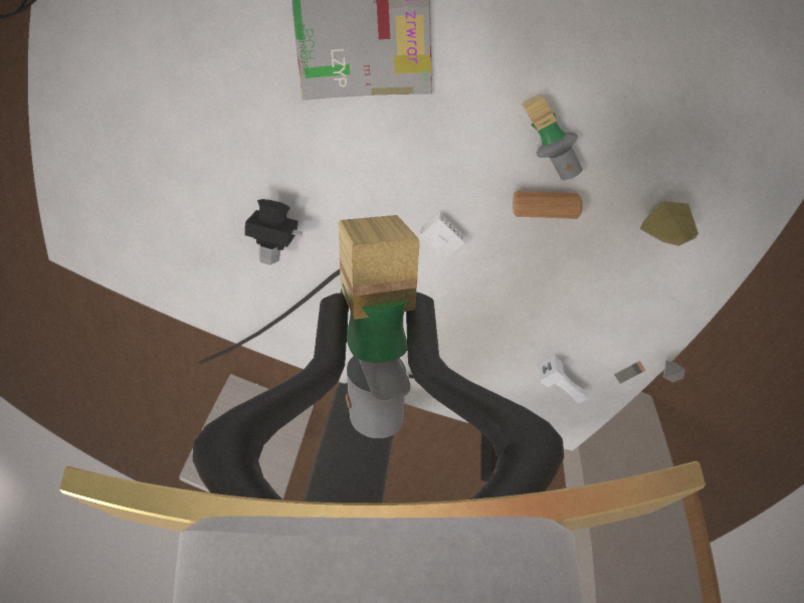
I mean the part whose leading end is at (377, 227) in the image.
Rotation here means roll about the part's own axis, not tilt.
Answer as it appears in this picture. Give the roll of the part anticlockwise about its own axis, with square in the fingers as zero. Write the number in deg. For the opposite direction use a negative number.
17
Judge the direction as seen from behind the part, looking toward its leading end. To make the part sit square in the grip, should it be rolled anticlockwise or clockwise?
Anticlockwise
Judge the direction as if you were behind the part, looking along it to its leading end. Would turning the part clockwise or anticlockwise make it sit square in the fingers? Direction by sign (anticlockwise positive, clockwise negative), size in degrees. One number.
17
